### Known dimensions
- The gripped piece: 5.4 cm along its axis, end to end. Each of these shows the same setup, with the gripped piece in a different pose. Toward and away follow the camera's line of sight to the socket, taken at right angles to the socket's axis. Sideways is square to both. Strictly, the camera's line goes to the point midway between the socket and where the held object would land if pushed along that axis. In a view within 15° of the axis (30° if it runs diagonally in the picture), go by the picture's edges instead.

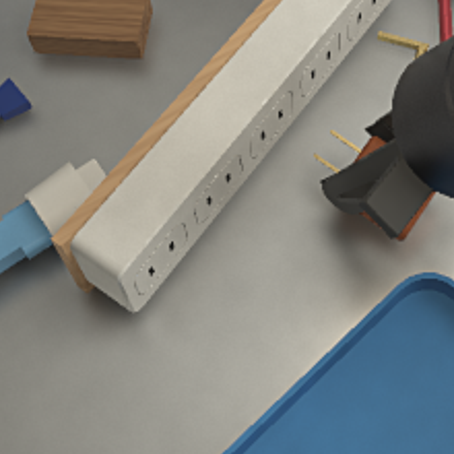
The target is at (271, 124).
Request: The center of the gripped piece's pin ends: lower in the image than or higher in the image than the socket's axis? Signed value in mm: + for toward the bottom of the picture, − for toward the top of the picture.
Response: -5.0
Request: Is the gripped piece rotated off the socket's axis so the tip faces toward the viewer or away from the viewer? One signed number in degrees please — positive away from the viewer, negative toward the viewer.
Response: -10
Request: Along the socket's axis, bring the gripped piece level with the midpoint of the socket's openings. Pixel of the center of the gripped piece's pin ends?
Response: (281, 117)
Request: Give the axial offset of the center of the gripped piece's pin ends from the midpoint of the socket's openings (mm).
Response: 22.3

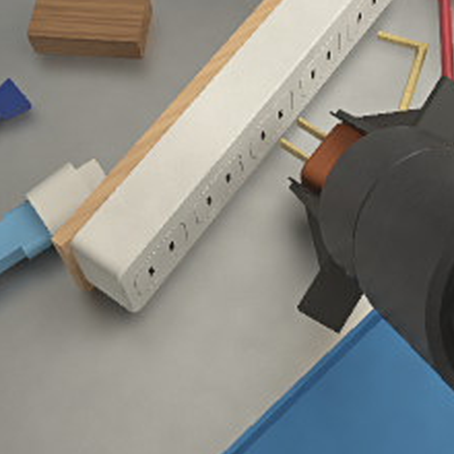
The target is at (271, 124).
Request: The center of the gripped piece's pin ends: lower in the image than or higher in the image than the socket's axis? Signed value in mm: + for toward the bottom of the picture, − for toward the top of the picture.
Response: -1.6
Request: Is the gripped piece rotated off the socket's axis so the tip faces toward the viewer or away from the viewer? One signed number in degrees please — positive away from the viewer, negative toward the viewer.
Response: -2
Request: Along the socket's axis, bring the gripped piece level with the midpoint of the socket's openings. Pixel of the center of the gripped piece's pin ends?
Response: (274, 122)
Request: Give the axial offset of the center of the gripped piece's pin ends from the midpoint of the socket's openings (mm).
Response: 8.2

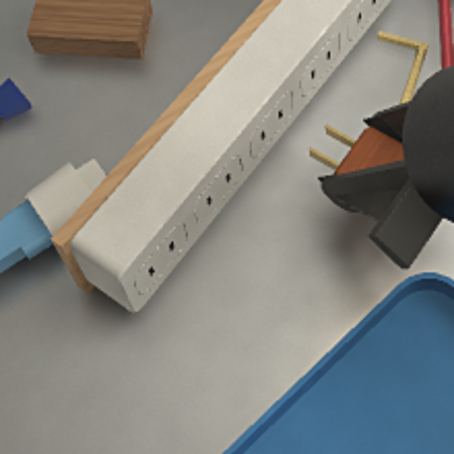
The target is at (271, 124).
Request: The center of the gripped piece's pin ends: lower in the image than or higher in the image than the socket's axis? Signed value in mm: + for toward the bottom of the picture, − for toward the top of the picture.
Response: -5.1
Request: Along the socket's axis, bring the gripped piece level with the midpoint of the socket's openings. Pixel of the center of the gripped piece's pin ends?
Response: (276, 113)
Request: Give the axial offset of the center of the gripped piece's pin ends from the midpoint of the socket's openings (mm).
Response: 22.4

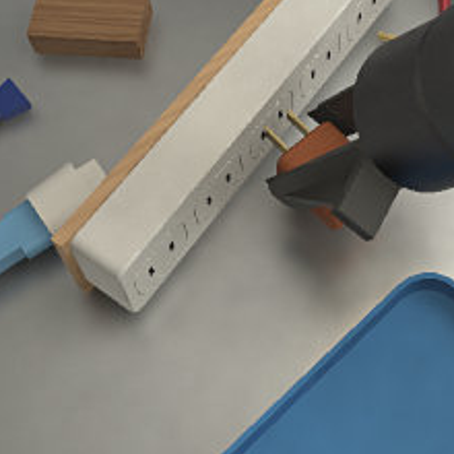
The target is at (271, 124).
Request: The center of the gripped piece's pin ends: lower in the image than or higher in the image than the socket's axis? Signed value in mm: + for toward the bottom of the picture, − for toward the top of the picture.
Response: -2.2
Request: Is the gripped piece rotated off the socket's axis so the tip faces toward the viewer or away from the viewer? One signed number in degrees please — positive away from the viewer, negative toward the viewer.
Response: 4
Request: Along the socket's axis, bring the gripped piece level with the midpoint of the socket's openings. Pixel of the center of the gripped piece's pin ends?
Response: (273, 120)
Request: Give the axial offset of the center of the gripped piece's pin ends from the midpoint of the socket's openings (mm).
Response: 1.6

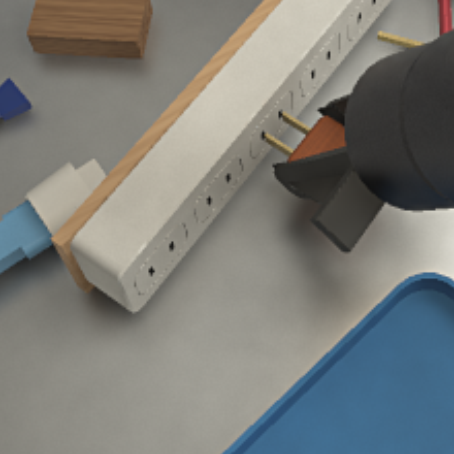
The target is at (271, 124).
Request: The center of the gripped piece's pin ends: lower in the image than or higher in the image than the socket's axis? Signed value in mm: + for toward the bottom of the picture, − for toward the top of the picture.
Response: 0.0
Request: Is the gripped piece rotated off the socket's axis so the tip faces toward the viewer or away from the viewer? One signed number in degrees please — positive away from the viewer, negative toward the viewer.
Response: 0
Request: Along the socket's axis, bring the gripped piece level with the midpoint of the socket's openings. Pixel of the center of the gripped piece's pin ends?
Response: (271, 124)
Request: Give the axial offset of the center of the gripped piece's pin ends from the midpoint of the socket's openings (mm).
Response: 1.3

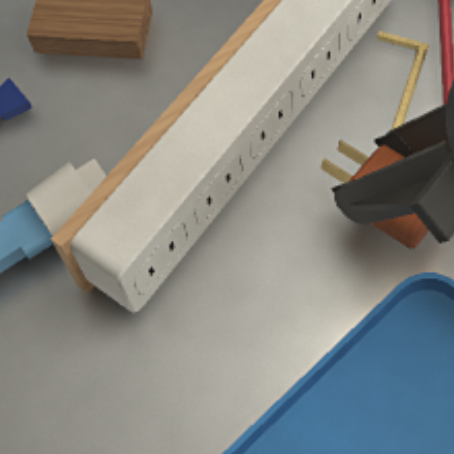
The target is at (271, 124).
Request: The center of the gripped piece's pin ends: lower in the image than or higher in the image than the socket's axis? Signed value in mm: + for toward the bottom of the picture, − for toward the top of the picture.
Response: -2.9
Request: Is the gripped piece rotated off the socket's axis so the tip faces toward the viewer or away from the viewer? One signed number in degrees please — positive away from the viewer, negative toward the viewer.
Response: 0
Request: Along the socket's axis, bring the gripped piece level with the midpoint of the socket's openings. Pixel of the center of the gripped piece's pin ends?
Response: (276, 119)
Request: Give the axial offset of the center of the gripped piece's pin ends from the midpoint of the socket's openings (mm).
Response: 29.5

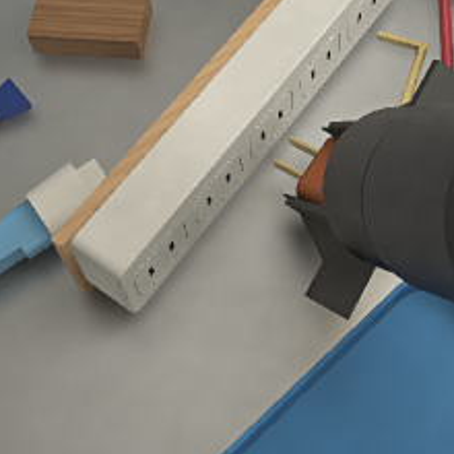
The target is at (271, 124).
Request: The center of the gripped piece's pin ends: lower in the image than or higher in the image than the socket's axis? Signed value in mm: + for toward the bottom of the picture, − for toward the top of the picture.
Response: 7.2
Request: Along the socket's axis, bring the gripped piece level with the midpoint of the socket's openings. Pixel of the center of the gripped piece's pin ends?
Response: (267, 141)
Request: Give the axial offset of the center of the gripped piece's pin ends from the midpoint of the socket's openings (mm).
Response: 8.2

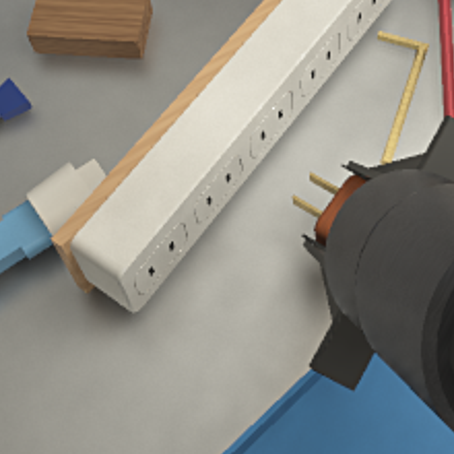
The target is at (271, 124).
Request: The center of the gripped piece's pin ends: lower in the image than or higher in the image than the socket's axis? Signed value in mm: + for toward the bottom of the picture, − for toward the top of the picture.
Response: 15.8
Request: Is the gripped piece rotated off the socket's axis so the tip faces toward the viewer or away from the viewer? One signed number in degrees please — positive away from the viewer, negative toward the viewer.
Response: 3
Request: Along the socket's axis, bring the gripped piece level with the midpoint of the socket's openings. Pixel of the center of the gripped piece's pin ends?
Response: (250, 154)
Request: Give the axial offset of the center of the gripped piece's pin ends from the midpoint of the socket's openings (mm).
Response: 27.6
